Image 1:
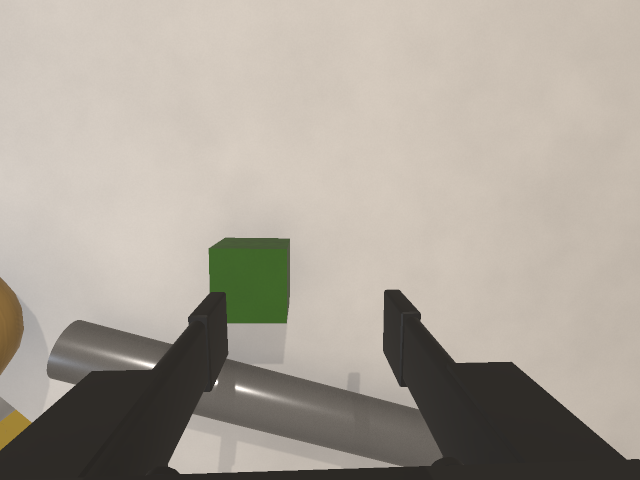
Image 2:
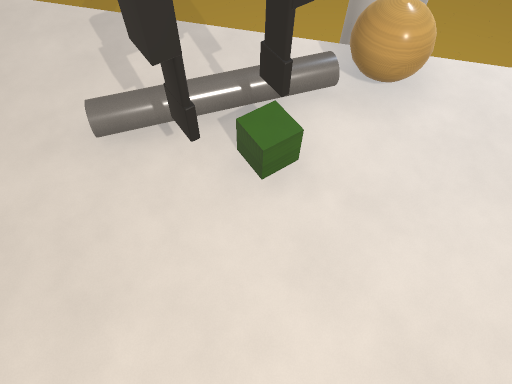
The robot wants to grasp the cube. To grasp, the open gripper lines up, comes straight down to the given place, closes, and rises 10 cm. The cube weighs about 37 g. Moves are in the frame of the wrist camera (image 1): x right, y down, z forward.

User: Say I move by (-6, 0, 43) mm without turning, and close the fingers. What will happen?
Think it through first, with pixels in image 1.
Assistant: Open fingertips: (236, 304) and (356, 302)
Their height above the table: 18 mm
Way in: a finger hits the cube at (215, 290).
Answer: A finger hits the cube on the way in.
